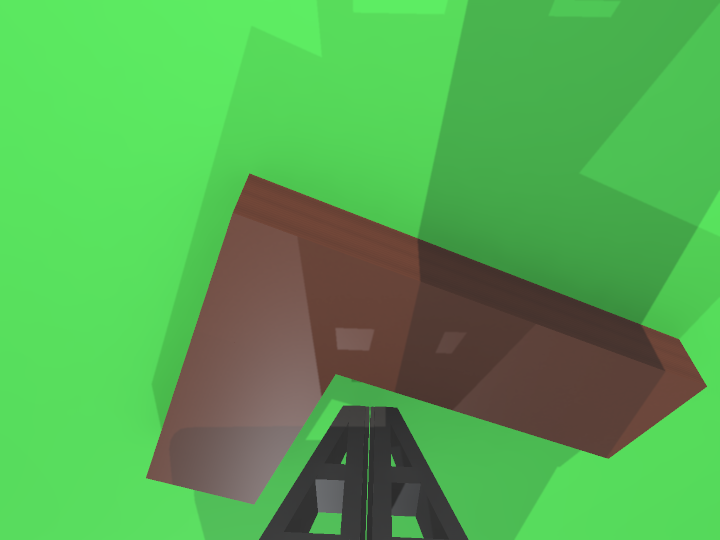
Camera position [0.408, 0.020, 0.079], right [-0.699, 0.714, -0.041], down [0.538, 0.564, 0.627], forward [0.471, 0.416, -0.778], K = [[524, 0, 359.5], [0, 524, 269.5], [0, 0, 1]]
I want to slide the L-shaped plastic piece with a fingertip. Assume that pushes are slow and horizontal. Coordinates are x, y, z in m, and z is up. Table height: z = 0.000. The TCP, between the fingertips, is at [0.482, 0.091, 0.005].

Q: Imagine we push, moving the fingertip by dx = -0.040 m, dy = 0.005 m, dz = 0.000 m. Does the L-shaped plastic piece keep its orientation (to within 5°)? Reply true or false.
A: false

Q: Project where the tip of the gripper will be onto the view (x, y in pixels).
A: [528, 347]

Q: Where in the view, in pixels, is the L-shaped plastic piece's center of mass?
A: [361, 366]
